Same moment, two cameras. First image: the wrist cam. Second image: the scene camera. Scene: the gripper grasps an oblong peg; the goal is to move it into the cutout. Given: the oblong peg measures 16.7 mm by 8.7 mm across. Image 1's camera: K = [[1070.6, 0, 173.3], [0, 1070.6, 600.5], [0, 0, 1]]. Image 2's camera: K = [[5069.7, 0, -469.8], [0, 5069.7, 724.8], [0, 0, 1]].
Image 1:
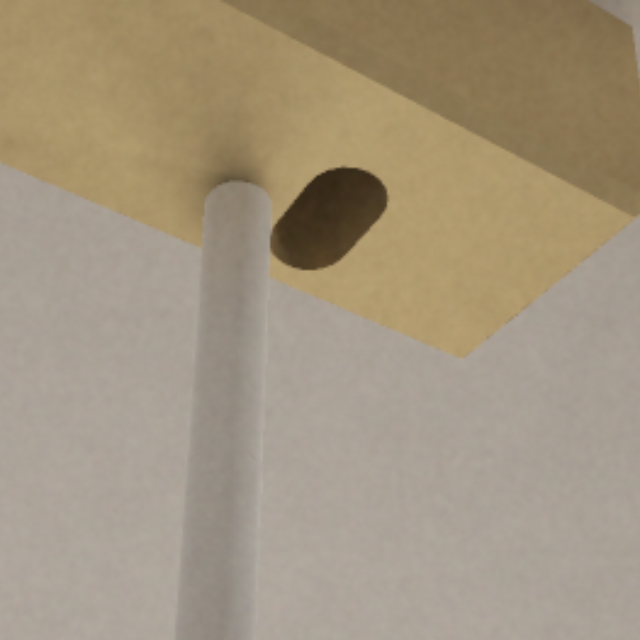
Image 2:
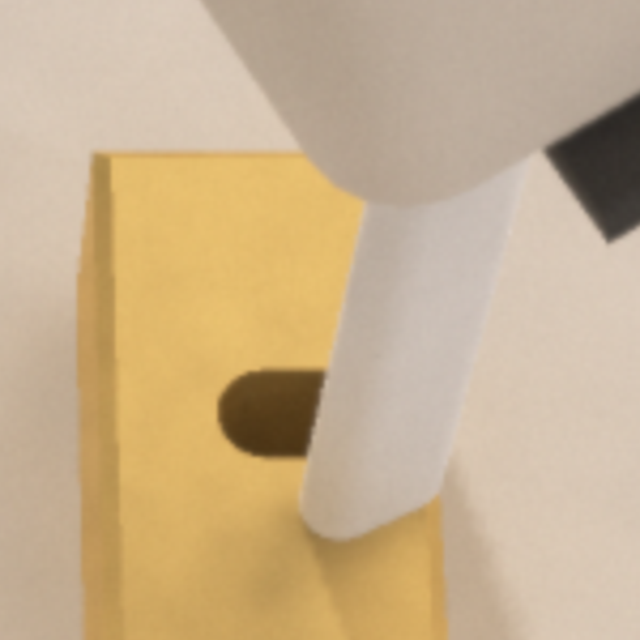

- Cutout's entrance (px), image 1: [326, 221]
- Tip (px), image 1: [237, 229]
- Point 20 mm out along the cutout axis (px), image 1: [322, 343]
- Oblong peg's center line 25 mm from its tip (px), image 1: [229, 385]
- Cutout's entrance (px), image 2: [303, 413]
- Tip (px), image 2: [370, 489]
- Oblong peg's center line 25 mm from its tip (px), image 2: [398, 376]
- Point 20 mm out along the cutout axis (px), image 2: [322, 326]
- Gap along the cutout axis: 0 mm
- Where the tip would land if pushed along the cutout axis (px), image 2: [370, 491]
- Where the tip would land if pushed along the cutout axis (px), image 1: [237, 227]

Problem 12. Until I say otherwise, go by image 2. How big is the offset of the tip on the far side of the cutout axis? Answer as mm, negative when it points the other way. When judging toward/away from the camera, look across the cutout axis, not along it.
-8

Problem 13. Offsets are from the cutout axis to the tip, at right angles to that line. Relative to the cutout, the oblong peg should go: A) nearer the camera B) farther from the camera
B

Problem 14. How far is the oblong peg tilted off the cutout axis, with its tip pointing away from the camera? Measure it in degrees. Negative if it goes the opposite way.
-2

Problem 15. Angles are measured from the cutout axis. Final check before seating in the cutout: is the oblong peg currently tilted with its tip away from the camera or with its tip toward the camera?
It is tilted with its tip 2° toward the camera.

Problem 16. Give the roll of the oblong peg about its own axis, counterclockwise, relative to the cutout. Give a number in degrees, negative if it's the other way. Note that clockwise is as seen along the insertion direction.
+28

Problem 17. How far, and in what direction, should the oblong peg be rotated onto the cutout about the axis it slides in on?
28 degrees clockwise

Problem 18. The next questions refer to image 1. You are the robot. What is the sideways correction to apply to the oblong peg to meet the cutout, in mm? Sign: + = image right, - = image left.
+12 mm

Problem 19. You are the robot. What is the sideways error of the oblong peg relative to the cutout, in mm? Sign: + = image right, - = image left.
-12 mm
